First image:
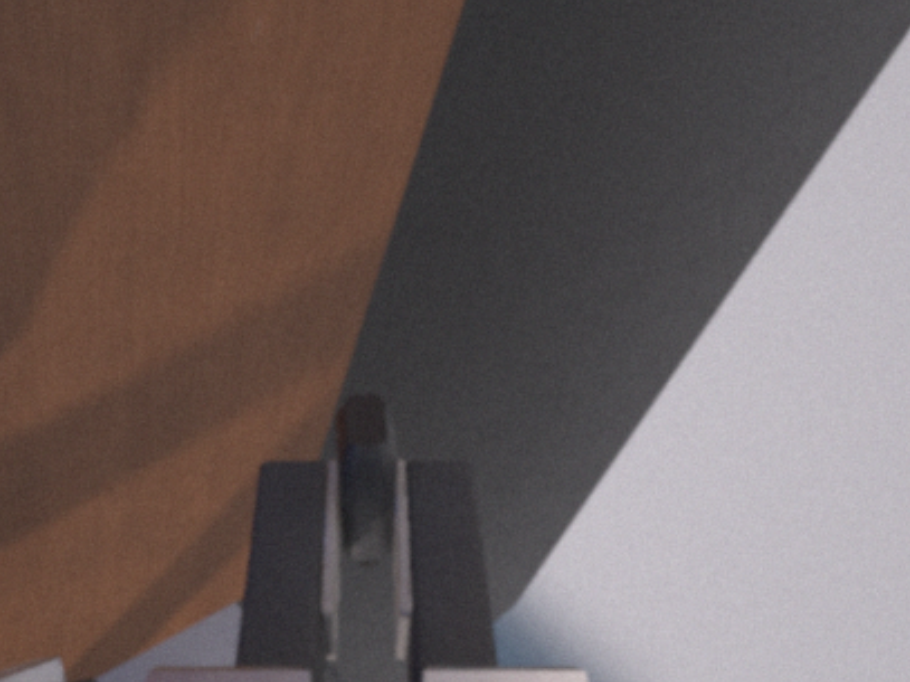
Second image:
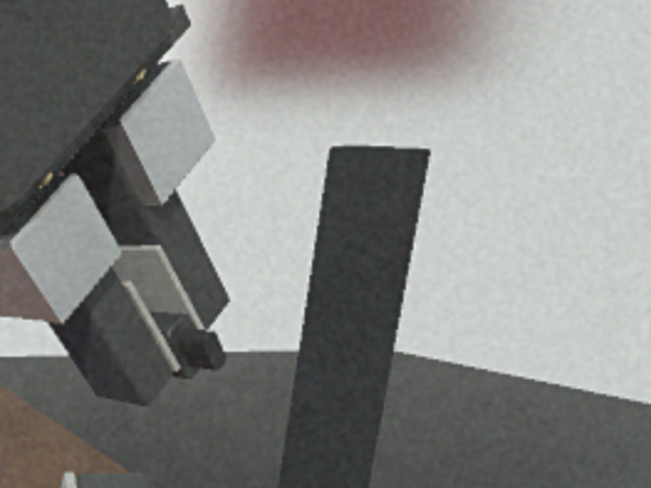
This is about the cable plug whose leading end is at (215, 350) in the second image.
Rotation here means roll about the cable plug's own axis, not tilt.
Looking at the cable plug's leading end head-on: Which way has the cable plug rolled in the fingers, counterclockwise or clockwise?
clockwise
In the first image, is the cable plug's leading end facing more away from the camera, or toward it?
away
